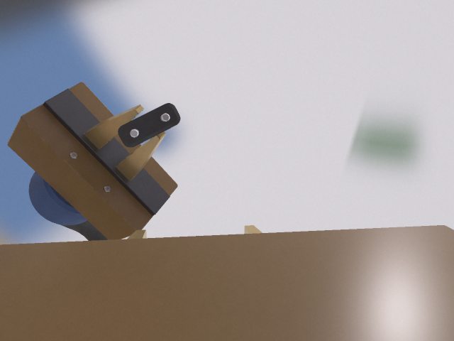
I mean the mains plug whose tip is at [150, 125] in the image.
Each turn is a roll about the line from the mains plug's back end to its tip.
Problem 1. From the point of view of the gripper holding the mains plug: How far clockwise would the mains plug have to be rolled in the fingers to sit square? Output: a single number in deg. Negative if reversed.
13
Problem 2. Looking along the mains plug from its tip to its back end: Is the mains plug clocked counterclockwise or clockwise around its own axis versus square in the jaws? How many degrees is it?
13 degrees clockwise
